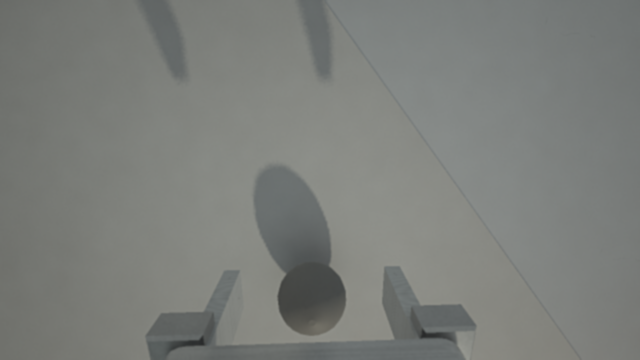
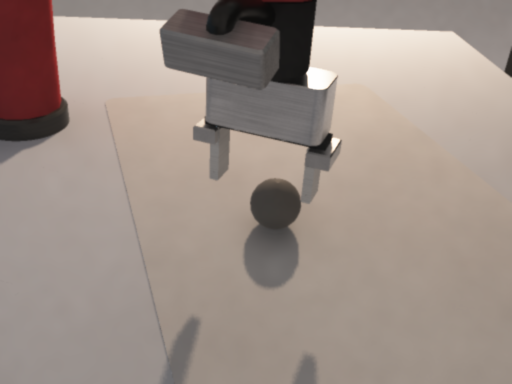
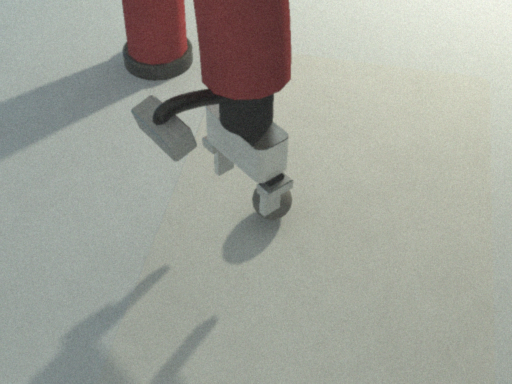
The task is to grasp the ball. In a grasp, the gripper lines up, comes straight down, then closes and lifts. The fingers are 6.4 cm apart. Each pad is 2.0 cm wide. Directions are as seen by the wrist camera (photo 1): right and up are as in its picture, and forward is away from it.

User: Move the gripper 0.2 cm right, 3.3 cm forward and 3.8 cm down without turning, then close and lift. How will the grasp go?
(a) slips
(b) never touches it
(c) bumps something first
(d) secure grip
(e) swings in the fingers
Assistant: a
